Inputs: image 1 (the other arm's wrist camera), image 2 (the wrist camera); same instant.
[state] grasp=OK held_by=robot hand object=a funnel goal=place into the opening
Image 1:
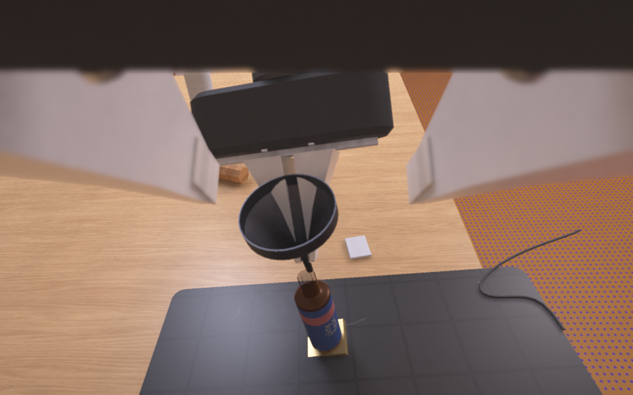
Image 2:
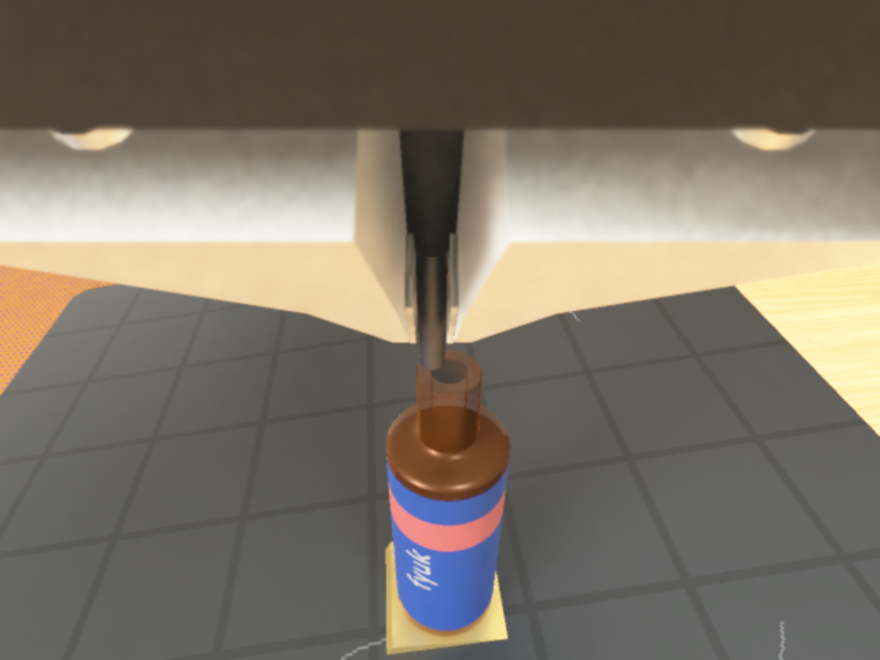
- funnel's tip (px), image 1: [309, 269]
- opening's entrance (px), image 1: [306, 276]
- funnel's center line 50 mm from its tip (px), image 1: [295, 231]
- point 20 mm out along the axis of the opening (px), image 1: [300, 259]
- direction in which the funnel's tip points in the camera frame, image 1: [0.20, 0.68, 0.71]
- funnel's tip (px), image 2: [432, 362]
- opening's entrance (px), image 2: [449, 371]
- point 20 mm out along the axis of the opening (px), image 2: [450, 296]
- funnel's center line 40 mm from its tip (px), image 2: [430, 176]
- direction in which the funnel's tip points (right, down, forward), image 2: [0.01, 0.87, 0.49]
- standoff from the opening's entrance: 4.5 mm
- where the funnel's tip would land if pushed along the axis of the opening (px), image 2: [432, 378]
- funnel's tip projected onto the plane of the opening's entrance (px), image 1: [311, 273]
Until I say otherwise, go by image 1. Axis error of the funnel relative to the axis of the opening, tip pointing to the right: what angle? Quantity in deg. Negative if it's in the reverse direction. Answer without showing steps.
2
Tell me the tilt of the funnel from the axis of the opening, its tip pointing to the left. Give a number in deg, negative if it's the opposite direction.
-2
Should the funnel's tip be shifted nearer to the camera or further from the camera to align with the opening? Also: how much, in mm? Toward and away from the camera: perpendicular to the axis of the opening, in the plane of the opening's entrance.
nearer, 1.0 mm
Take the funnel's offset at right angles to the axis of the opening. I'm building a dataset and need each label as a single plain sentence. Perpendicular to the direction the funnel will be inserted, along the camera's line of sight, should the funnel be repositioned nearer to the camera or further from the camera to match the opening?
It should be repositioned nearer to the camera.
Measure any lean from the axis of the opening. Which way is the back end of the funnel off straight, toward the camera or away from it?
Toward the camera, by 7°.
